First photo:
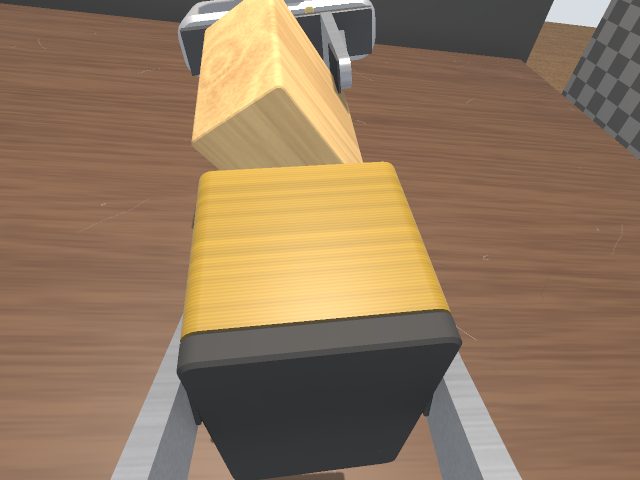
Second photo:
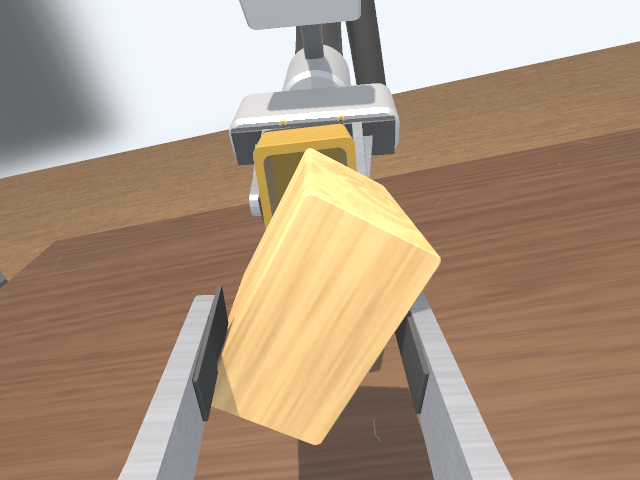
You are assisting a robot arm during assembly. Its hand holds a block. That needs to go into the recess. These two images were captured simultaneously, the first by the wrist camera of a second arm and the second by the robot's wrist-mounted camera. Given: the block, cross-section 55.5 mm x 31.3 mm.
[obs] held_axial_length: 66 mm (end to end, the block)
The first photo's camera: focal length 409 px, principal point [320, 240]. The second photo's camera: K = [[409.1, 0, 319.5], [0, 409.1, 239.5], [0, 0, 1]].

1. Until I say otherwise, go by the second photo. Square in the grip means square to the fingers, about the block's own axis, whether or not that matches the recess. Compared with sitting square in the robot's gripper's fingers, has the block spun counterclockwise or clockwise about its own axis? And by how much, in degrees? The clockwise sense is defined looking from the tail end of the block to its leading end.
Clockwise, 28°
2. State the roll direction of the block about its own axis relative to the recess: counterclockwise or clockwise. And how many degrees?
Clockwise, 34°
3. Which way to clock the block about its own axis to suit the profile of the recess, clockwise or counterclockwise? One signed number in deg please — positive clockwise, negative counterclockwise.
-34
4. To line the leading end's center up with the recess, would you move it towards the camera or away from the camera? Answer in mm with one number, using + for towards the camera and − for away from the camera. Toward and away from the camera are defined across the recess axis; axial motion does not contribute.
-5
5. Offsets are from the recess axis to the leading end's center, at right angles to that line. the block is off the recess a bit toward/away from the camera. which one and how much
toward, 5 mm
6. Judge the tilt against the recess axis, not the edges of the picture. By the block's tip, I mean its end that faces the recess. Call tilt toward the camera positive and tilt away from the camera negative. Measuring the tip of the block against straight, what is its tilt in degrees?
-4°
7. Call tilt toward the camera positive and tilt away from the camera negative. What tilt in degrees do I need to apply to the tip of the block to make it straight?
+4°
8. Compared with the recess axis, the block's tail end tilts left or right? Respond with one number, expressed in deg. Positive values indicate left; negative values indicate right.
1
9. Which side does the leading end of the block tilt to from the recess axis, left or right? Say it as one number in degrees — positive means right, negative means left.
1
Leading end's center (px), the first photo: [292, 177]
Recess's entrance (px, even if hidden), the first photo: [300, 265]
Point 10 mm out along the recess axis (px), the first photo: [297, 238]
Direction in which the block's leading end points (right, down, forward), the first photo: [0.11, 0.78, -0.61]
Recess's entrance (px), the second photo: [312, 217]
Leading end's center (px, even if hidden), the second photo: [311, 234]
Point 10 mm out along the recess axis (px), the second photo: [312, 226]
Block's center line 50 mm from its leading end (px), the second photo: [313, 300]
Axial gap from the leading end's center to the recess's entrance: 31 mm
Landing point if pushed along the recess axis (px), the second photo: [310, 206]
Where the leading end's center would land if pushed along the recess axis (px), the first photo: [301, 252]
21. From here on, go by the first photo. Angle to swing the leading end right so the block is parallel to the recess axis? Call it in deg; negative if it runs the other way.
1
